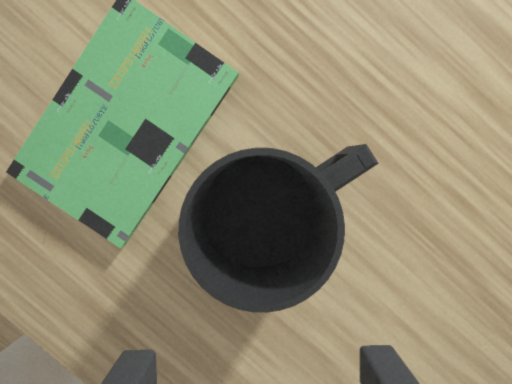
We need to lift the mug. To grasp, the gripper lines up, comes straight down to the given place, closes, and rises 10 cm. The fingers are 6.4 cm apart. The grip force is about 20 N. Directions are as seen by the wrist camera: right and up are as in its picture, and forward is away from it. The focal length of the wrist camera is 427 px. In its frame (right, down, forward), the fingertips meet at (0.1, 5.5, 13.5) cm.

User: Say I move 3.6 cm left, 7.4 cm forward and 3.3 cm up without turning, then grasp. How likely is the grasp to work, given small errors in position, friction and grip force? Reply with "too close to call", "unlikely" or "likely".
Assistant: too close to call

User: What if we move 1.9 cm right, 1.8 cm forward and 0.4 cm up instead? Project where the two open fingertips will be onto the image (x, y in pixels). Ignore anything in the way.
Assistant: (222, 336) and (400, 332)

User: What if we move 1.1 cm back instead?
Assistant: (148, 383) and (367, 379)
